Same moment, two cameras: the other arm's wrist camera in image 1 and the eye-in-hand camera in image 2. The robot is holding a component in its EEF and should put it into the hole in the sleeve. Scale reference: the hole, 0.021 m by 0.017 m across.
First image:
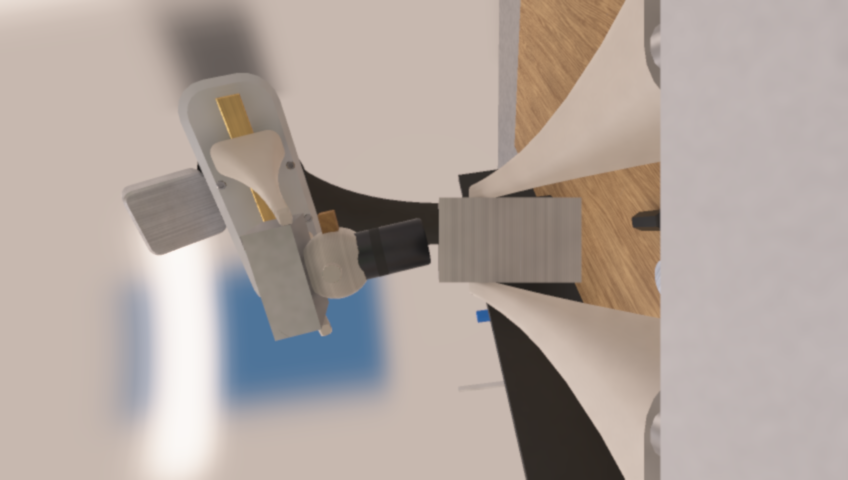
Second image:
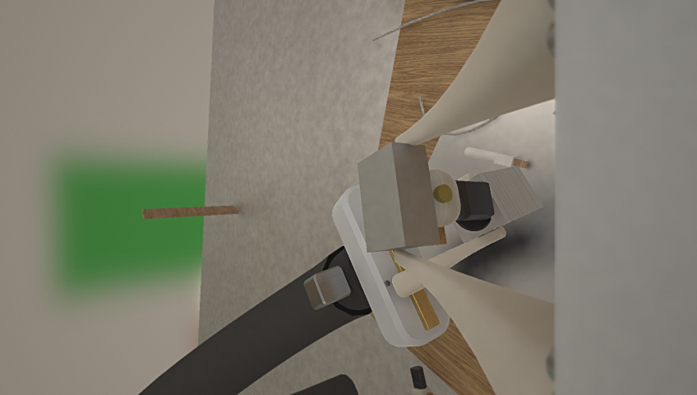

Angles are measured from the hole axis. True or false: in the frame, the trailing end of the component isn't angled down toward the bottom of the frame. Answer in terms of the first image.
False
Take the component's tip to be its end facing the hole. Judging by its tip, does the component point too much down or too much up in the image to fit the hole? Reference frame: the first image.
up
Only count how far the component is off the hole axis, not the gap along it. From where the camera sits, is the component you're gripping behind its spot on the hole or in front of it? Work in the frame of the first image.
Behind
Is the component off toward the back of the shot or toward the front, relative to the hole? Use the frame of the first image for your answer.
Toward the back
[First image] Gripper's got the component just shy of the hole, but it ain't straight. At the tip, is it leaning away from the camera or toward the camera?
Away
